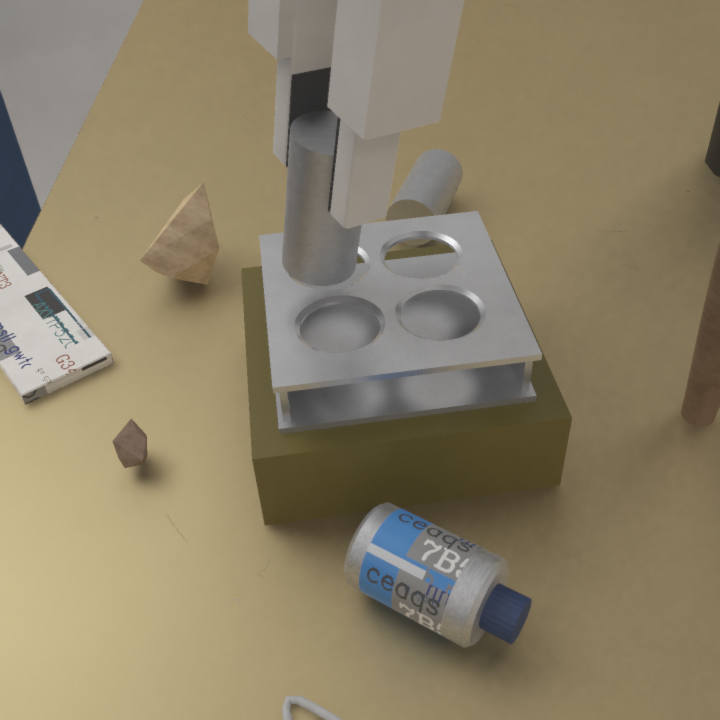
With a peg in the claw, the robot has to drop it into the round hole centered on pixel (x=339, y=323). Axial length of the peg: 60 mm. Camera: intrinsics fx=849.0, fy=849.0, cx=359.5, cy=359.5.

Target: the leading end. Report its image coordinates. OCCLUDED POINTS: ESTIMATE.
(319, 261)

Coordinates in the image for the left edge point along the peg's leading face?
(281, 260)

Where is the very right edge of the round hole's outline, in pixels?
(380, 320)

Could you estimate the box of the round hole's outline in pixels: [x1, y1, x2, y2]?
[299, 298, 380, 350]

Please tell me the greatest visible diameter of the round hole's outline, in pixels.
81 px

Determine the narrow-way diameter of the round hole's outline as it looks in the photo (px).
51 px

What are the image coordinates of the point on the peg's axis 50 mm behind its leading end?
(329, 156)

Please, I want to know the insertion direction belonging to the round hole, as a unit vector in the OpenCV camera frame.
[0.04, 0.74, 0.67]

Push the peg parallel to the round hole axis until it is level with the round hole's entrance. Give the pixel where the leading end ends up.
(321, 288)

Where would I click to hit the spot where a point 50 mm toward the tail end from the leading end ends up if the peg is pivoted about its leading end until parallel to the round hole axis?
(309, 151)

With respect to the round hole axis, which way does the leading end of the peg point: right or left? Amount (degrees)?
left, 9 degrees

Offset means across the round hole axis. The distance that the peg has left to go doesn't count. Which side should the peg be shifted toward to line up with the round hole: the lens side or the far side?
the lens side

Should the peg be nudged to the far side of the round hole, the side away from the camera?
No

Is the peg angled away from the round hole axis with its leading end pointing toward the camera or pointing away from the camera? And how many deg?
away, 4 degrees

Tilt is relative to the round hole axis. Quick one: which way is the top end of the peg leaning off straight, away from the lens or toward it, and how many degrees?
Toward the lens, 4°
